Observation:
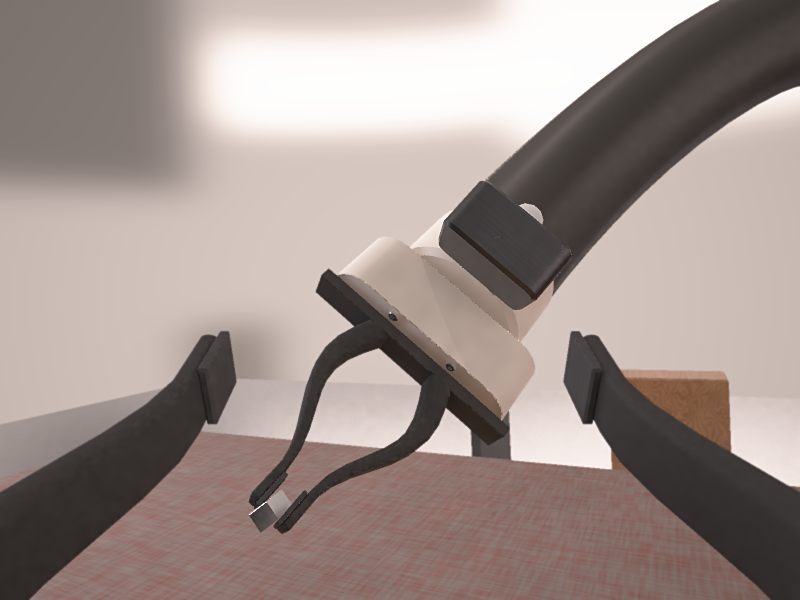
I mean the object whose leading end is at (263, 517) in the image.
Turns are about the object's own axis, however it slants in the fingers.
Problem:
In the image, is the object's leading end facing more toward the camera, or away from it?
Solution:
toward
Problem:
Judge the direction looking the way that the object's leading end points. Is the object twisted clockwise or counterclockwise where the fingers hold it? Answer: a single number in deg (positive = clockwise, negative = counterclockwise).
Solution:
-12
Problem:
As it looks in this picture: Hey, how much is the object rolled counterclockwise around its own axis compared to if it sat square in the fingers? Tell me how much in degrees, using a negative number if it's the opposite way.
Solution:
-12
